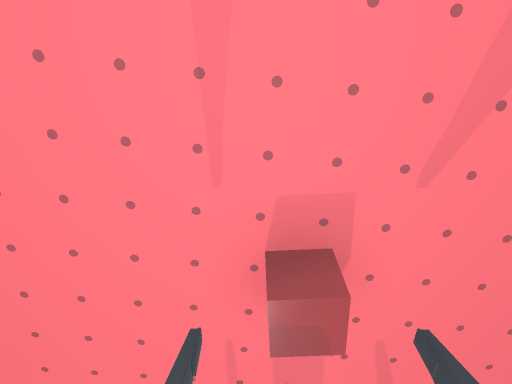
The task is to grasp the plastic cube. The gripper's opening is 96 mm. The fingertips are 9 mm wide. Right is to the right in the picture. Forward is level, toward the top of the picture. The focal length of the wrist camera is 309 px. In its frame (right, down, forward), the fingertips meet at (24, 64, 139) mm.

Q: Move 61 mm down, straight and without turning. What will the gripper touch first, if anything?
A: The table

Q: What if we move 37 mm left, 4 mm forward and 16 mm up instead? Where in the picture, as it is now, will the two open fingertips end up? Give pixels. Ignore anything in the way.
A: (101, 360) and (343, 361)

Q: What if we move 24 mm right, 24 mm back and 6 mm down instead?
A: (255, 357) and (447, 358)

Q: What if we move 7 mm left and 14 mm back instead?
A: (188, 355) and (392, 356)

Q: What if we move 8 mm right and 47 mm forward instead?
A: (214, 247) and (462, 248)

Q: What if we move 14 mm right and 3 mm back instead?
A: (234, 339) and (444, 340)
